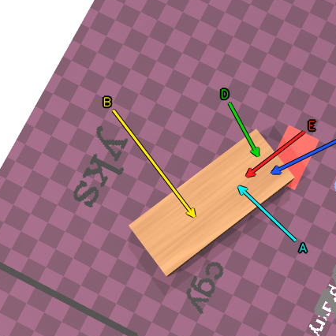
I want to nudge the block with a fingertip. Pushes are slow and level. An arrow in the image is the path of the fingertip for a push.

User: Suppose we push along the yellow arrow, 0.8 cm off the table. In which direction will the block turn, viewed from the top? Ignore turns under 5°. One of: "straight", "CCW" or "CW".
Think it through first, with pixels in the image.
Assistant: The push goes from (113, 110) to (193, 216).
In the image, it goes mostly down.
The center of mass is at (212, 202).
The push's line passes left of the center of mass.
Pushing down, left of the center of mass, turns it counterclockwise.
Answer: CCW
